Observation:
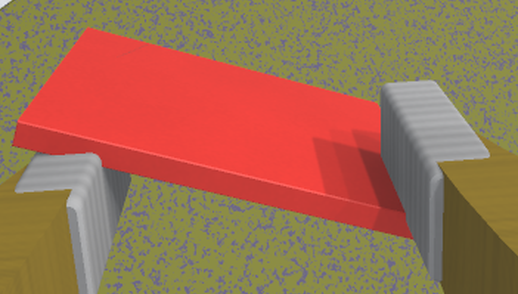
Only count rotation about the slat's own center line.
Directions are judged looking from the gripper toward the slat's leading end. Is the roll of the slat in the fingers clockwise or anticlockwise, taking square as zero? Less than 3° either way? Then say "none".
Clockwise
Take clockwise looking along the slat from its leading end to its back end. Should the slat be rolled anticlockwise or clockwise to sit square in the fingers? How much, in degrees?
Clockwise, 19°
